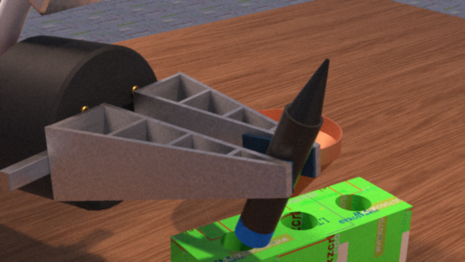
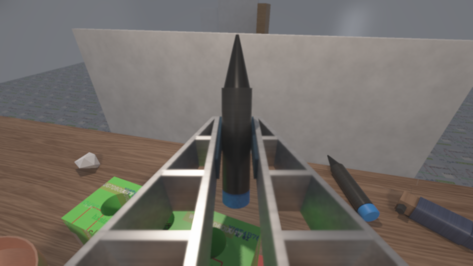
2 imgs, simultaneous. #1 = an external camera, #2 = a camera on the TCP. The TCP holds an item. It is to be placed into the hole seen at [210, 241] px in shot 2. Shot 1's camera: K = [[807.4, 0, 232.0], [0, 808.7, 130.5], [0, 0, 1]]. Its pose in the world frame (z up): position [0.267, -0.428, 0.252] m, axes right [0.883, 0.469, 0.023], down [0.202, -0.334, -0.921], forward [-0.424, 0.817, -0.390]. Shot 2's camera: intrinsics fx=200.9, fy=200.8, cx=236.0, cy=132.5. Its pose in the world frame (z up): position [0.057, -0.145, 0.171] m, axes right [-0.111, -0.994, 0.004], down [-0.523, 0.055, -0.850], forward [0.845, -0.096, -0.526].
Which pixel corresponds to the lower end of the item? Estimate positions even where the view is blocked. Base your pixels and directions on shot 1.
(251, 236)
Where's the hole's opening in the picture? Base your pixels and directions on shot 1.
(239, 240)
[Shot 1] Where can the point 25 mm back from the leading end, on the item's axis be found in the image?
(270, 193)
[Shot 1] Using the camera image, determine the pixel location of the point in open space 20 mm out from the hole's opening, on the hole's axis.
(241, 202)
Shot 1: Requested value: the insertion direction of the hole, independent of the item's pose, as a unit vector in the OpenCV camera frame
[-0.02, 0.92, 0.39]
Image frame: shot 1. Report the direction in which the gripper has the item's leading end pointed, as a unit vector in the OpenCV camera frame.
[-0.29, 0.79, 0.54]
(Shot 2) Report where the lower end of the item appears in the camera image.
(235, 201)
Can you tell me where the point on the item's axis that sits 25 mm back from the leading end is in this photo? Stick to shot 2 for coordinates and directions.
(236, 161)
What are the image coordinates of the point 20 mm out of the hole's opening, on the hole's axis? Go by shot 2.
(207, 219)
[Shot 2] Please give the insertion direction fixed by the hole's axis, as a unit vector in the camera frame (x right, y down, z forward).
[0.00, 0.85, 0.53]
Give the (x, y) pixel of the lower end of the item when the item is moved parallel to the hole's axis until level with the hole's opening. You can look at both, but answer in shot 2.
(235, 217)
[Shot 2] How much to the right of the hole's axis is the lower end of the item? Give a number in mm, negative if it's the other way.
+16.0
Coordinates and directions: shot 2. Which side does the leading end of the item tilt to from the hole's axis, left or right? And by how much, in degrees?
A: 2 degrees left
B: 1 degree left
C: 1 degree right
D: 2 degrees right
A
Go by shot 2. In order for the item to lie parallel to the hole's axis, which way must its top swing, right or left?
left
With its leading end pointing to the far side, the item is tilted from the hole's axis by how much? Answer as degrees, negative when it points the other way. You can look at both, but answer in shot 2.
-19
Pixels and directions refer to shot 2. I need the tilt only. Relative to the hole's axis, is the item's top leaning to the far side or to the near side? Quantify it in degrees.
19 degrees to the far side
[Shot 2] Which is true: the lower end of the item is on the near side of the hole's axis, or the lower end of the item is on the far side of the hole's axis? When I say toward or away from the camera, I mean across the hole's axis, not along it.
far side
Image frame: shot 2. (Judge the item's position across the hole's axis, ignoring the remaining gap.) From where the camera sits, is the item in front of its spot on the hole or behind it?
behind
